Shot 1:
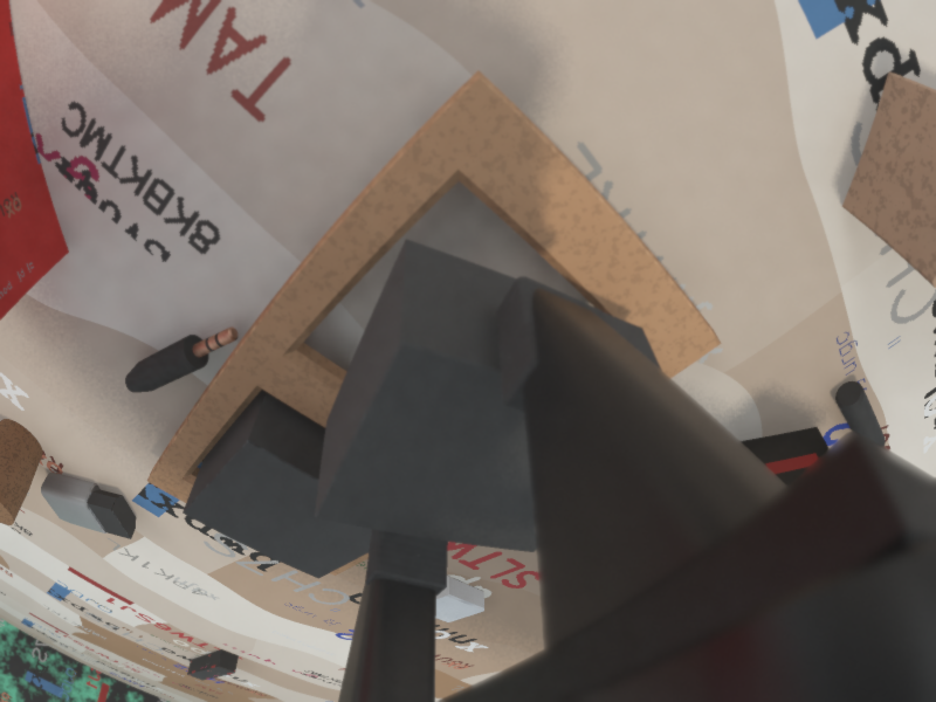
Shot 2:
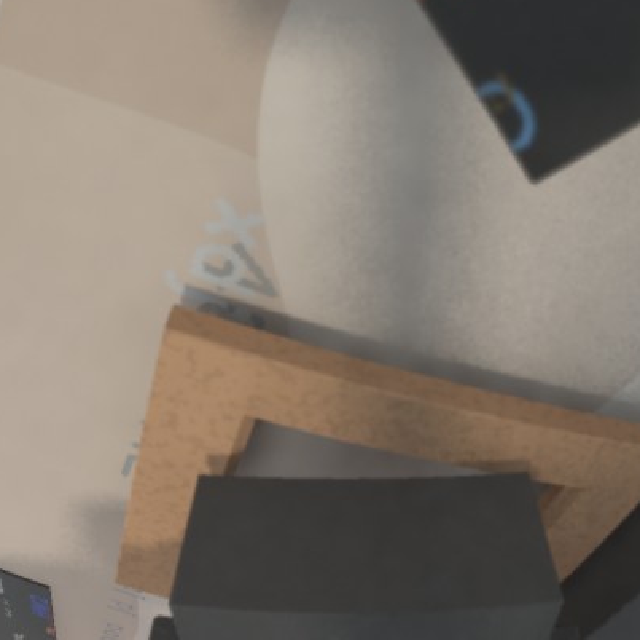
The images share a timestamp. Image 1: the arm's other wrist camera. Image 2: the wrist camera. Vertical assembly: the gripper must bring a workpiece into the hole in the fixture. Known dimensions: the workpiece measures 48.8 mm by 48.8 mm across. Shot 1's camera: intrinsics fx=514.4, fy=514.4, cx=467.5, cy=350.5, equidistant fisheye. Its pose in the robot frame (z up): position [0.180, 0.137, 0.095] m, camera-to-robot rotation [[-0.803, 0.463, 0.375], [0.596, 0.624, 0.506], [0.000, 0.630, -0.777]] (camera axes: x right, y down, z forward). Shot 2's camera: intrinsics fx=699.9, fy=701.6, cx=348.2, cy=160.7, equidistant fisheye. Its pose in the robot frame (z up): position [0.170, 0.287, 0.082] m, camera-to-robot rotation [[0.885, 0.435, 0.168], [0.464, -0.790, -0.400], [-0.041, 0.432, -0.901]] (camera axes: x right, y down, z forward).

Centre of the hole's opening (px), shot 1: (463, 353)
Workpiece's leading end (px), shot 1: (475, 376)
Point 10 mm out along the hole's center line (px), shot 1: (463, 386)
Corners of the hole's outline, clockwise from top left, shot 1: (458, 184), (635, 351), (466, 464), (293, 355)
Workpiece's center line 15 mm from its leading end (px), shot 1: (482, 436)
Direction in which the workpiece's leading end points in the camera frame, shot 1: [-0.07, -0.69, 0.72]
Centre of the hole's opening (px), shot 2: (364, 552)
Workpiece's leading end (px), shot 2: (362, 573)
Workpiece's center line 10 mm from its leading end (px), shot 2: (363, 620)
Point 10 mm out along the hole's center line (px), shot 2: (363, 599)
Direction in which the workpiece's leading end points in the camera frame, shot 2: [0.00, -0.35, 0.94]
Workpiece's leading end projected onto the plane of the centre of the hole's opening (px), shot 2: (363, 544)
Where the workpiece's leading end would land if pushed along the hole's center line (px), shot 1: (475, 357)
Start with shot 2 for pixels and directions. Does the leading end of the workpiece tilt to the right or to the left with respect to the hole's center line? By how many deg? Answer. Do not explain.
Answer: 2 degrees left
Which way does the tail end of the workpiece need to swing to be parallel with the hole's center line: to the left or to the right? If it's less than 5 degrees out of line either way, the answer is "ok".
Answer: ok
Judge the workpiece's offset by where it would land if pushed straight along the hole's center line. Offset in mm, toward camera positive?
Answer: 2.7 mm
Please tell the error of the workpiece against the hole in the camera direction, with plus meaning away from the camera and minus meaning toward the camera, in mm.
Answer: -2.7 mm
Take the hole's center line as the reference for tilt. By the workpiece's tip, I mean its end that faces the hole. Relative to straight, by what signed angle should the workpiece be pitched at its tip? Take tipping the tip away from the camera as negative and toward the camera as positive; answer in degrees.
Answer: +5°
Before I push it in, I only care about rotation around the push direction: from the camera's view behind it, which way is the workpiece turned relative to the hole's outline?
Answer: Counterclockwise
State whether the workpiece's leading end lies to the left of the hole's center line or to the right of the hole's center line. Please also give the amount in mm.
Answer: 0.3 mm left
